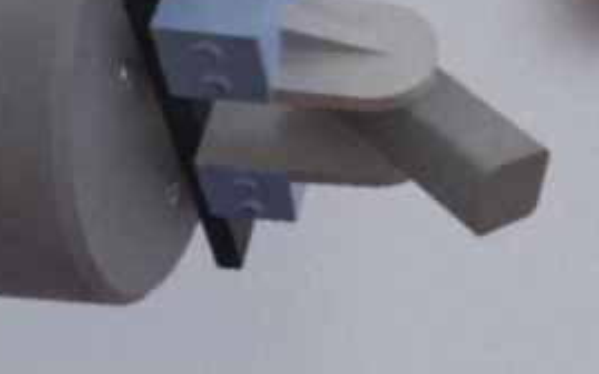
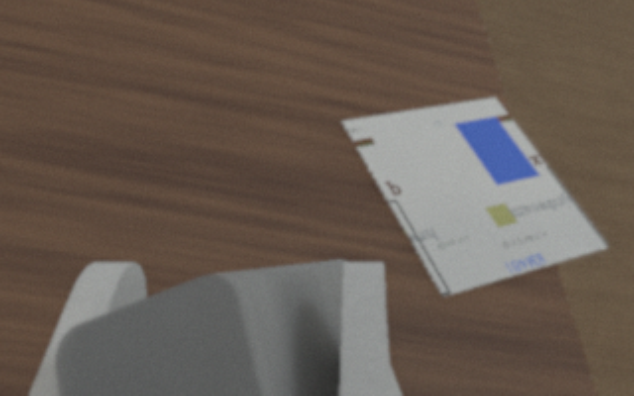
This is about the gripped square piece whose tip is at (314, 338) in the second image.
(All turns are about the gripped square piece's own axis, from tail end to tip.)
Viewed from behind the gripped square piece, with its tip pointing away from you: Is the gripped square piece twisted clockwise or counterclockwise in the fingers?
counterclockwise
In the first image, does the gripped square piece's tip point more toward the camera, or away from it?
toward
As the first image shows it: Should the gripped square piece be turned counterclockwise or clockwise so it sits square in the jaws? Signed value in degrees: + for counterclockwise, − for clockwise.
19
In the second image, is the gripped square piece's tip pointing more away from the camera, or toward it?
away
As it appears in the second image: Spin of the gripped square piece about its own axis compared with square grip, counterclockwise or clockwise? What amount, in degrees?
counterclockwise, 19 degrees
